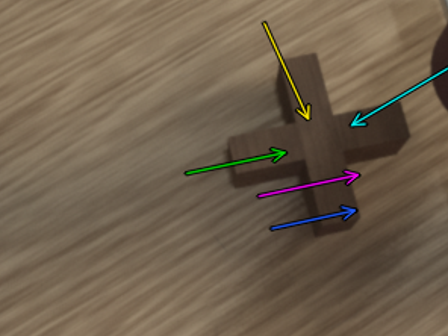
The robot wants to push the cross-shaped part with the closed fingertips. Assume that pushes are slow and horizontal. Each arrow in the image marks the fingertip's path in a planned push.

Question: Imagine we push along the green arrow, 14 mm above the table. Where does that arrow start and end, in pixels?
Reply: From (186, 173) to (284, 152)

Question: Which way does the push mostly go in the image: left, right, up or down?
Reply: right

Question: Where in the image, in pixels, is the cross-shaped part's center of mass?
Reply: (315, 146)

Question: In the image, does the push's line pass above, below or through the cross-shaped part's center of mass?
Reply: Through it

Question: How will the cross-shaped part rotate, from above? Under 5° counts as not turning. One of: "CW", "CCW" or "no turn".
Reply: no turn
